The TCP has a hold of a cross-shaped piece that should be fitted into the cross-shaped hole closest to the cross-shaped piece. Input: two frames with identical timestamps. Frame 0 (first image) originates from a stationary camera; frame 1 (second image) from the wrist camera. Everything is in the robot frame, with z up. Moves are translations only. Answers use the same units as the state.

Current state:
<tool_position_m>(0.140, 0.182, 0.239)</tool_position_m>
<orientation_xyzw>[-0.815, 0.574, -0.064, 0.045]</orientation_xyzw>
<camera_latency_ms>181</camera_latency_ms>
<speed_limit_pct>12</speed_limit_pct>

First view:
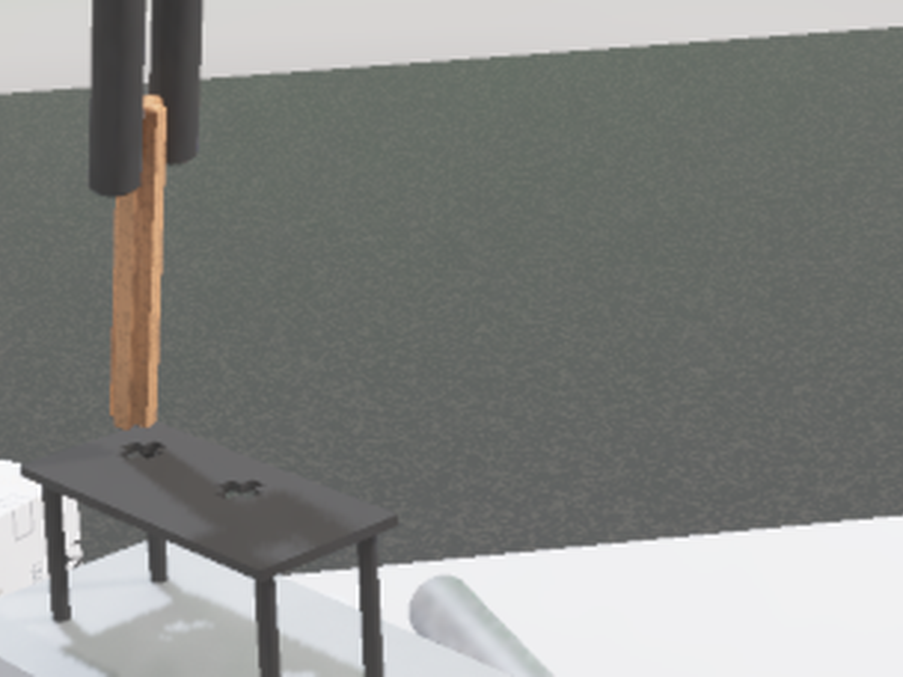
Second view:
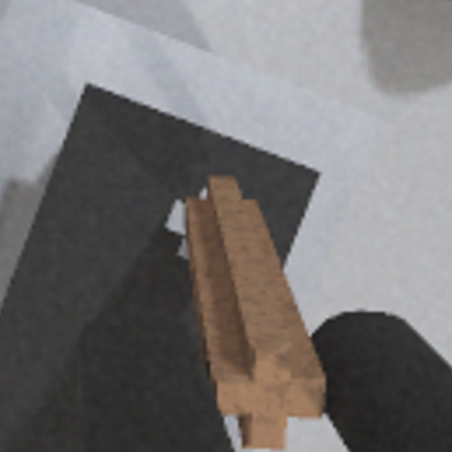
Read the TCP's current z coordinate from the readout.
0.239
